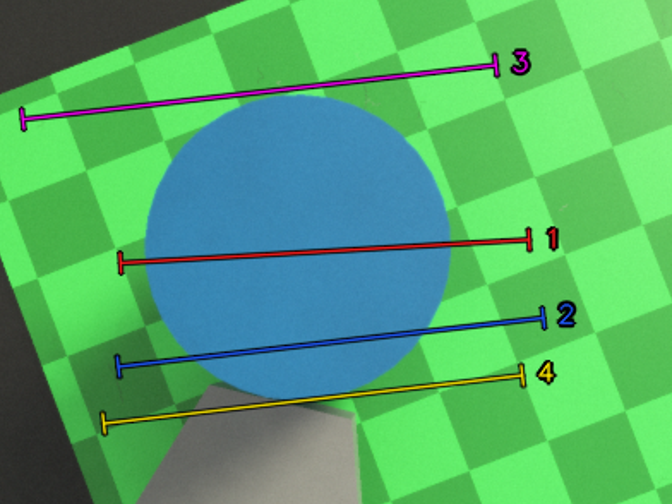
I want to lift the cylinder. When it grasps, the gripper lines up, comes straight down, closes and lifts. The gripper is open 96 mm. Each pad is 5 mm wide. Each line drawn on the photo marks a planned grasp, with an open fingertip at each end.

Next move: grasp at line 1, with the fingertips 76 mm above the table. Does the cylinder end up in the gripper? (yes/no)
yes
